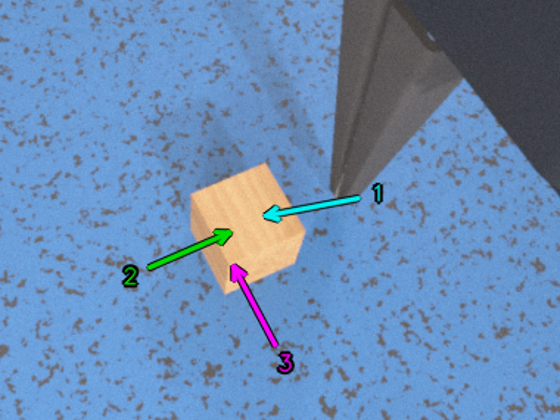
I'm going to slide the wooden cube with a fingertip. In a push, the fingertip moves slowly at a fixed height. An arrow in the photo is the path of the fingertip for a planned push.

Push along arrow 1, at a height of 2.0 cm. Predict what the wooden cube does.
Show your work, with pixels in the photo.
The push goes from (358, 198) to (265, 215).
In the photo, it goes mostly left.
The center of mass is at (244, 229). Projected to the push's height, it's at (245, 222).
The push's line passes through the center of mass.
Pushing left, through the center of mass, slides it with almost no turn.
Answer: It slides along with almost no turn.
